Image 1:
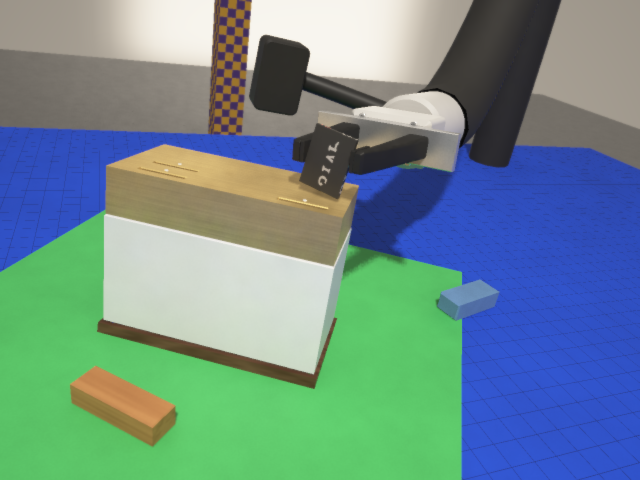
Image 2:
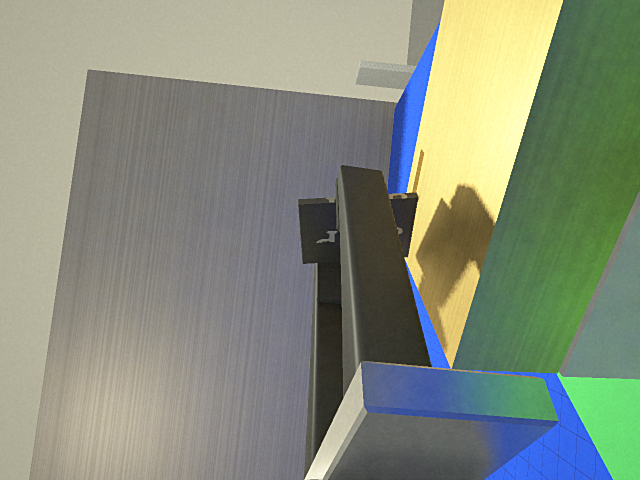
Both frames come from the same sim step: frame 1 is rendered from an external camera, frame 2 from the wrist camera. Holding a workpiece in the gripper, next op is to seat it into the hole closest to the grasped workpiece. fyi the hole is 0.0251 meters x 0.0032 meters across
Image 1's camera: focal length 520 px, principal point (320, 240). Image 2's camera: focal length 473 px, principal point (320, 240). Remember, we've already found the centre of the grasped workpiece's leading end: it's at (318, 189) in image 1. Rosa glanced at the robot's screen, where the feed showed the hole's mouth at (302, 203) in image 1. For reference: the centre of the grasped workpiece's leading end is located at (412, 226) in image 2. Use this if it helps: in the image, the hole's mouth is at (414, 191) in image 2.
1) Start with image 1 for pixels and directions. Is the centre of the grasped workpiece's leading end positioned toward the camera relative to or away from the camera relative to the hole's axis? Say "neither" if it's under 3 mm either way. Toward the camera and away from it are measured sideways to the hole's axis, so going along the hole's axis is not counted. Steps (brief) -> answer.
Image 1: leading end at (318, 189), hole at (302, 203)
Image 2: leading end at (412, 226), hole at (414, 191)
Let g be the gap along the axis, d the offset away from image 1's camera, and s the offset to the right in image 1
s ≈ 7.0 mm
In image 1 it looks 8.3 mm out along the axis: 0.95 g + 0.31 d = 8.3
In image 2 it looks -0.4 mm out along the axis: 0.96 g - 0.27 d + 0.06 s = -0.4
Solving: g = 3.6 mm, d = 15.8 mm
Final answer: Away
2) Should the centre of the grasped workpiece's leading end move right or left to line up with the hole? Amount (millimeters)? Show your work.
Leading end at (318, 189), hole at (302, 203)
Gap along the axis ≈ 3.6 mm
Pushed straight in, it lands at (317, 196)
Its miss has a component of 13.8 px right
Scale that way ≈ 1.96 px/mm
Offset = 13.8 / 1.96 = 7.0 mm
Final answer: Left, 7.0 mm
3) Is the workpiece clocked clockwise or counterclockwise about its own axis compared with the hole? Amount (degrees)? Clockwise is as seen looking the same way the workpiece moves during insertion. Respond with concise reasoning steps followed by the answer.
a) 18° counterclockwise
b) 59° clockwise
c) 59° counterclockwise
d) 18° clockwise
Across its leading end, its midline runs from (299, 180) to (338, 199)
Matched to the hole, that would run from (297, 182) to (340, 197)
So it's rolled about 18° clockwise
Final answer: d
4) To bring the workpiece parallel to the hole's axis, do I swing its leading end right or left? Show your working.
Leading end at (318, 189)
30 mm back along its center line: (336, 135)
If it were straight, that would be at (328, 133)
The difference has a component of 8.2 px right
At about 2.0 px/mm, that's 8.2 / 2.0 = 4.1 mm
Its tail end leans asin(4.1 / 30) = 8° that way, so its leading end points left
Final answer: Right
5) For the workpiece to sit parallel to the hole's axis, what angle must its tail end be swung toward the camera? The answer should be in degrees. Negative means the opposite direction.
-1
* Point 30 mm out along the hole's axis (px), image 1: (311, 144)
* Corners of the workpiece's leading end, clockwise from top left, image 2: (417, 192), (418, 197), (408, 257), (407, 252)
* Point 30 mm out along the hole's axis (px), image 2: (318, 184)
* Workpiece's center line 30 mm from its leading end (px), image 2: (307, 233)
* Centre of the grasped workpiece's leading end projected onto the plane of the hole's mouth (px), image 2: (424, 227)
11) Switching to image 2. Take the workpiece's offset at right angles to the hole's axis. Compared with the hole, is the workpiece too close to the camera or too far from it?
Too close
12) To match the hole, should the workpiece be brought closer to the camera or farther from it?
Farther
